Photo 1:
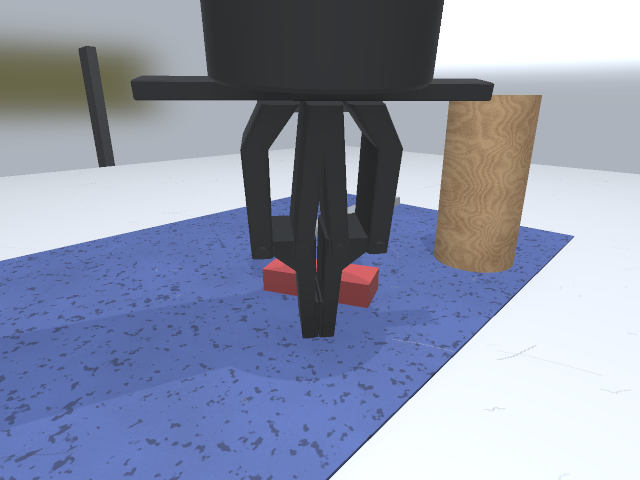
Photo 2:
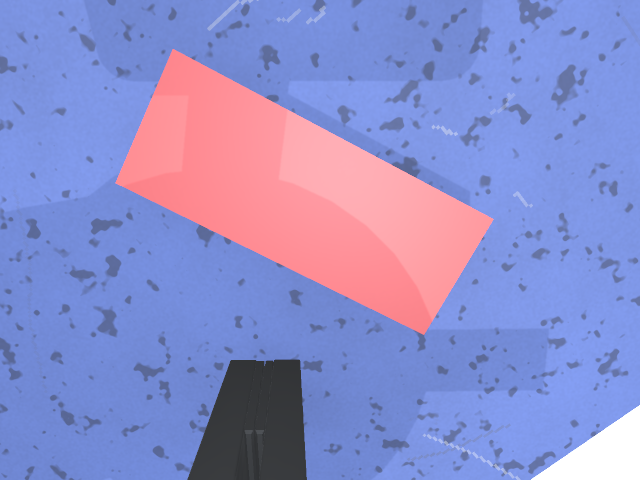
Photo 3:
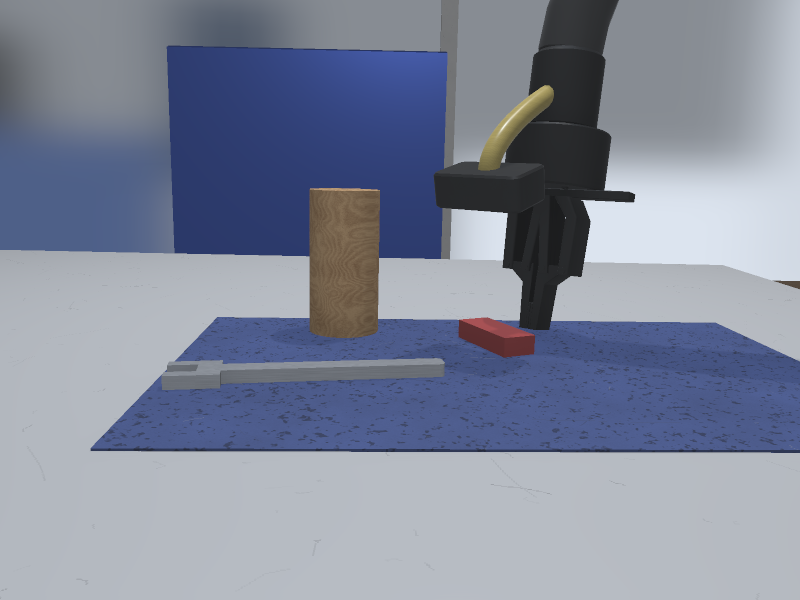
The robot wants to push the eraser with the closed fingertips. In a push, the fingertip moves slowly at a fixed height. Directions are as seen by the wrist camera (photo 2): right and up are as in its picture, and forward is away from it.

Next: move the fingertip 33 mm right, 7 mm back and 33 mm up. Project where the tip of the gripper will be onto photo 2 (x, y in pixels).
(437, 243)

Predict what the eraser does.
It slides, and turns counterclockwise by about 40° (seen from above).
